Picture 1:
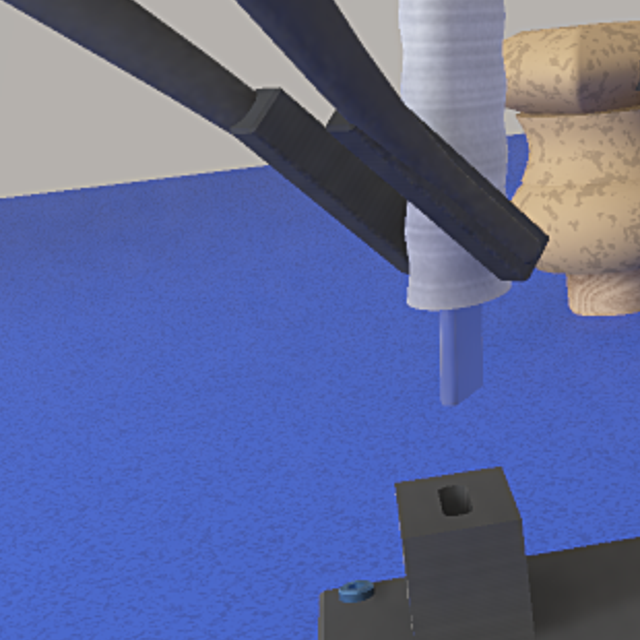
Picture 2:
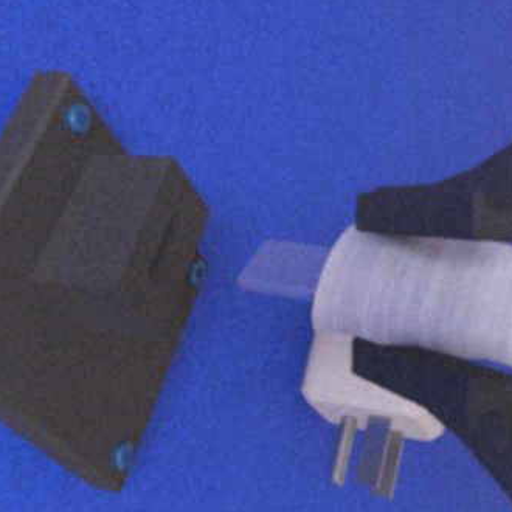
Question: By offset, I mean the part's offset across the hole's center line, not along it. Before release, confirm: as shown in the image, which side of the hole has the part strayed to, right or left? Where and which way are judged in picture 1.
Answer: Right

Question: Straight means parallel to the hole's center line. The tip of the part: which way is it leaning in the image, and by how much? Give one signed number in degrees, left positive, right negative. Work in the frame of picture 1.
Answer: 5°

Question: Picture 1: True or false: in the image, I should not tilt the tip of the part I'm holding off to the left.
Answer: True
